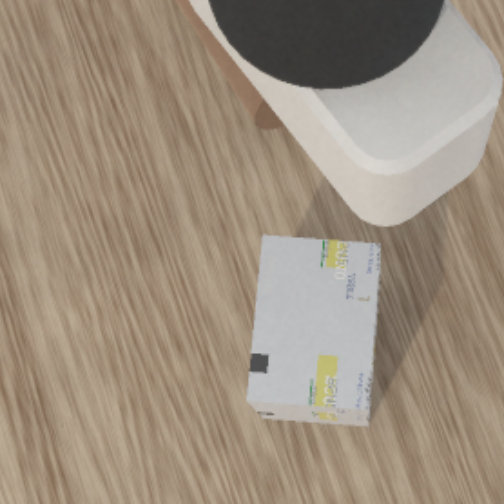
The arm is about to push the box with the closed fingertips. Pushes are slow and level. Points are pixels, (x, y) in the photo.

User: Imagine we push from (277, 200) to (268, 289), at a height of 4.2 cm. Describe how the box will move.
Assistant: It slides, and turns counterclockwise by about 20° (seen from above).
